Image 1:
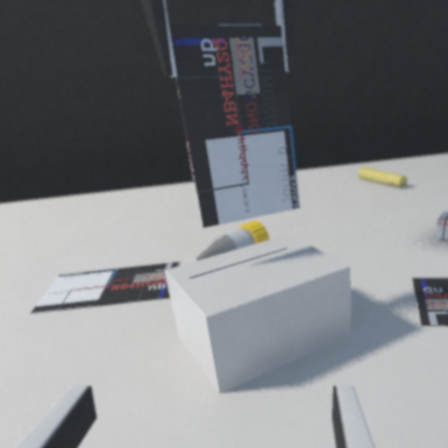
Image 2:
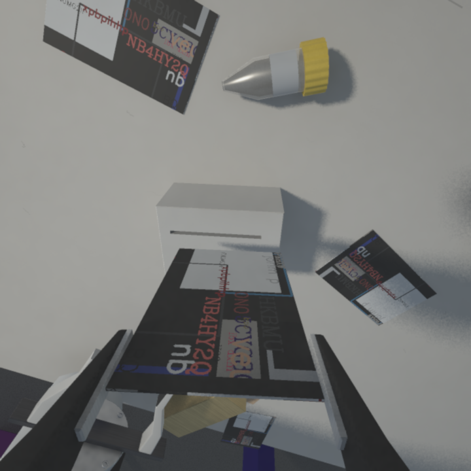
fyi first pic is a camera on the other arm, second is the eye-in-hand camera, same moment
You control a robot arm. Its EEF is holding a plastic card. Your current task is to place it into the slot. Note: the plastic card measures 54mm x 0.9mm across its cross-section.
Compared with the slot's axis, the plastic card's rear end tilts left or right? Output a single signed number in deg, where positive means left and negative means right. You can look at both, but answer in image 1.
1
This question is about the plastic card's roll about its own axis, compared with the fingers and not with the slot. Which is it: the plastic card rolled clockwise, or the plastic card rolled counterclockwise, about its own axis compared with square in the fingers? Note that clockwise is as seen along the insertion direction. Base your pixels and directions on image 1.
clockwise
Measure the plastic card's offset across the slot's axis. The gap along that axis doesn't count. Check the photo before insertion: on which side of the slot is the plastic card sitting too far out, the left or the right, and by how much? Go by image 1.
The right, 8.8 mm
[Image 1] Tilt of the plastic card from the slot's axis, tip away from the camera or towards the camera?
towards
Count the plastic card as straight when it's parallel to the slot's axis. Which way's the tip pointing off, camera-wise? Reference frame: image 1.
Toward the camera.
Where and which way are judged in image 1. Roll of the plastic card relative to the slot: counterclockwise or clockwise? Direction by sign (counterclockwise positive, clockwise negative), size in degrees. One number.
-1
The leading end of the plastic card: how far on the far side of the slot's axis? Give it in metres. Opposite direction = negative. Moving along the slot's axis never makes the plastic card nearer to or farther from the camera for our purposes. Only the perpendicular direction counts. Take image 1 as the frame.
0.0067
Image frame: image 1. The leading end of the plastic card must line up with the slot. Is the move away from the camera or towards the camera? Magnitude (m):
towards, 0.0067 m
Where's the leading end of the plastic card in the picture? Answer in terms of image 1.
[253, 217]
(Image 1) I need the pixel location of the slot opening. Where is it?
[241, 262]
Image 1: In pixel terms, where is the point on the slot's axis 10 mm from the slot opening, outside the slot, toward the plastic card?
[238, 244]
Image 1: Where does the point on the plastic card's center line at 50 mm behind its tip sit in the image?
[239, 111]
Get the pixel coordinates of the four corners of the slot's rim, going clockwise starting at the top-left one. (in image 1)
[188, 277], [286, 247], [289, 248], [190, 279]
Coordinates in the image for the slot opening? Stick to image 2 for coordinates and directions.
[215, 234]
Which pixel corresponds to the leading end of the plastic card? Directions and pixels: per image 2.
[230, 251]
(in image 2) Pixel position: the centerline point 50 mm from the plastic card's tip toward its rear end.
[223, 307]
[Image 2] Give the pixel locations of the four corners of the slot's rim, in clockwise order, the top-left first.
[170, 230], [261, 235], [261, 239], [170, 233]
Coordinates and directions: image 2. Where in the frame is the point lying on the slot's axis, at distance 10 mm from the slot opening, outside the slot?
[212, 243]
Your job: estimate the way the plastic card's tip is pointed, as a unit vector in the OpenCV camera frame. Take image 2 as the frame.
[0.03, -0.36, 0.93]
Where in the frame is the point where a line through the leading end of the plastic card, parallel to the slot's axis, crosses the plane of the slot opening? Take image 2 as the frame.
[233, 232]
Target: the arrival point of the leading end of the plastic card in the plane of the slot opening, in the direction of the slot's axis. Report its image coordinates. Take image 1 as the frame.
[257, 255]
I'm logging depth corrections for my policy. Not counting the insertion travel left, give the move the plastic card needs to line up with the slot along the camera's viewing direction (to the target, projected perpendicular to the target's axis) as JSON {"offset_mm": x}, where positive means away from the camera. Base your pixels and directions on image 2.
{"offset_mm": 4.5}
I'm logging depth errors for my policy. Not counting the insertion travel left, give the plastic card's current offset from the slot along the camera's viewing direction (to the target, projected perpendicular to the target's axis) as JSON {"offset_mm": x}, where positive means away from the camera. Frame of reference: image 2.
{"offset_mm": -4.5}
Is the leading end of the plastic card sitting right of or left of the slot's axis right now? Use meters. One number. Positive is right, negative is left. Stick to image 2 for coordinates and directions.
0.0101
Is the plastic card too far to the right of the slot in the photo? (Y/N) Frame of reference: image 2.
Y
